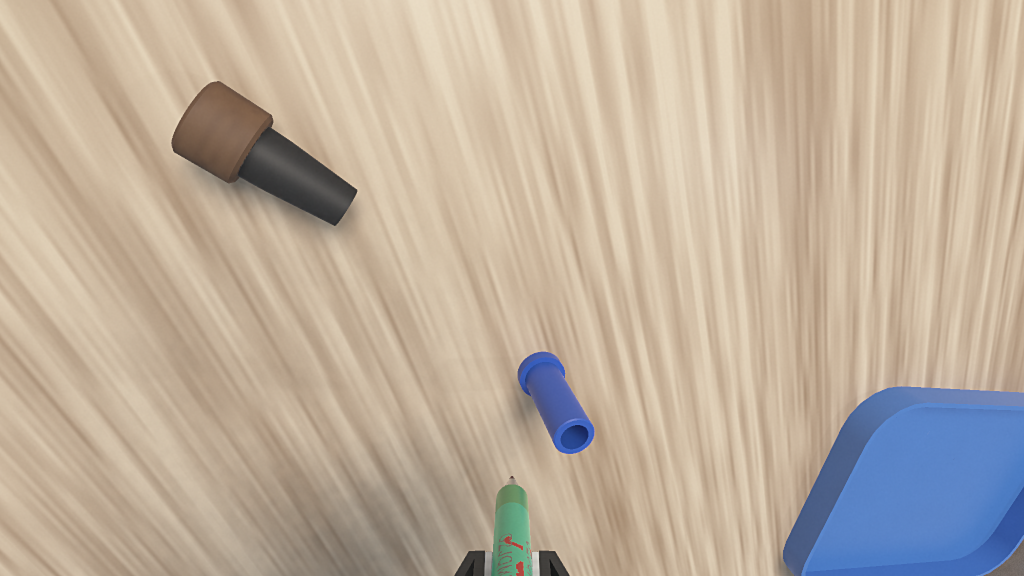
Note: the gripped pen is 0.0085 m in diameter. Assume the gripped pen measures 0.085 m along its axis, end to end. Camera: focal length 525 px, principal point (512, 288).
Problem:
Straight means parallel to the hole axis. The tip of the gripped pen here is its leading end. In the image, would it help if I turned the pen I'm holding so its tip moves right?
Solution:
No
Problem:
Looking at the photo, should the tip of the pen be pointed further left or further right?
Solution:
It should be pointed further left.
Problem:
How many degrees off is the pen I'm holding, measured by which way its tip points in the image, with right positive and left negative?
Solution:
6°
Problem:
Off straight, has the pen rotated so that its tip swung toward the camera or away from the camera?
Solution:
Away from the camera
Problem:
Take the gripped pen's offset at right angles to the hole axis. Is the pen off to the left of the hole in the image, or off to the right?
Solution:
It's off to the left.
